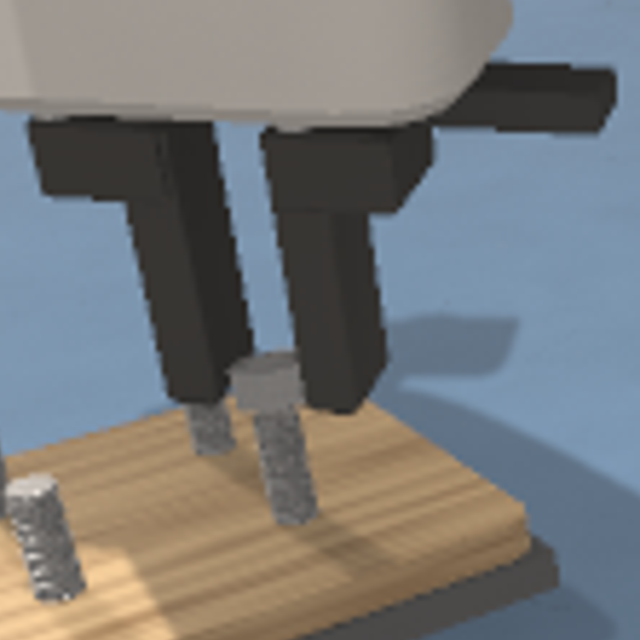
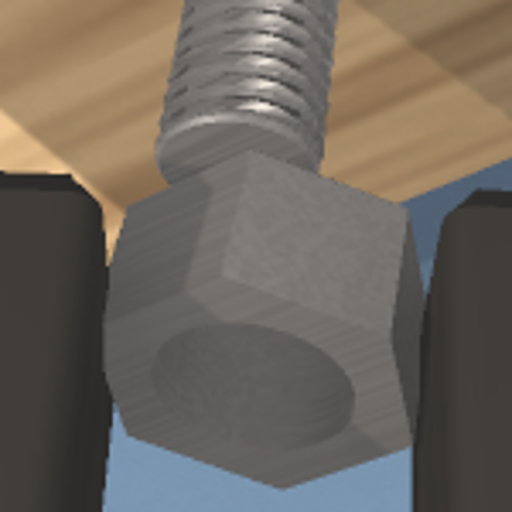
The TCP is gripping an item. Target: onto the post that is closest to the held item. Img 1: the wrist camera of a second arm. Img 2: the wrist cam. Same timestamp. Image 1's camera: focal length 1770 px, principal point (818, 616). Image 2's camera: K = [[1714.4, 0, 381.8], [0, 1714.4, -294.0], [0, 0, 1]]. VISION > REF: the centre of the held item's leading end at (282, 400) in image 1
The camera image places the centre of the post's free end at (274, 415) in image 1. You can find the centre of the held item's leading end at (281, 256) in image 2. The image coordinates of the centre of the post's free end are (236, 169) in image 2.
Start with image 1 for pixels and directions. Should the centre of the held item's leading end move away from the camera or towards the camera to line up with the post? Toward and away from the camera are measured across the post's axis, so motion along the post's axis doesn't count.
Away

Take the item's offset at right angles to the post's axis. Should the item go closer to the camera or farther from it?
Farther

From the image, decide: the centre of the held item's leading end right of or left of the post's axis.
Right

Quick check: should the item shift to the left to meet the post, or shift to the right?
It should shift to the left.

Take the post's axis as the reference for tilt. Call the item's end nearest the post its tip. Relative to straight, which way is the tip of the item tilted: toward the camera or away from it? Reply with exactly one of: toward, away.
toward

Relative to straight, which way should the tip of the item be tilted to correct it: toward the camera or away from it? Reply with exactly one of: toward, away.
away

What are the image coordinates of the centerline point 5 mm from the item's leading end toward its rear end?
(275, 371)

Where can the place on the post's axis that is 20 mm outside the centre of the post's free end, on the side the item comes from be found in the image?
(250, 299)

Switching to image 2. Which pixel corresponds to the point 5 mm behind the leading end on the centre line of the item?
(260, 351)

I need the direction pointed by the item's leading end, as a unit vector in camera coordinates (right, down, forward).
[0.13, -0.56, 0.82]

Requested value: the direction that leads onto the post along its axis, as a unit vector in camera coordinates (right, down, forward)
[0.06, -0.64, 0.76]

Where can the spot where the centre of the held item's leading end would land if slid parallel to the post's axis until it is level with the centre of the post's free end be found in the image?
(288, 194)

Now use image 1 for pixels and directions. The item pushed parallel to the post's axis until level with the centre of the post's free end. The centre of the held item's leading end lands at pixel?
(286, 419)
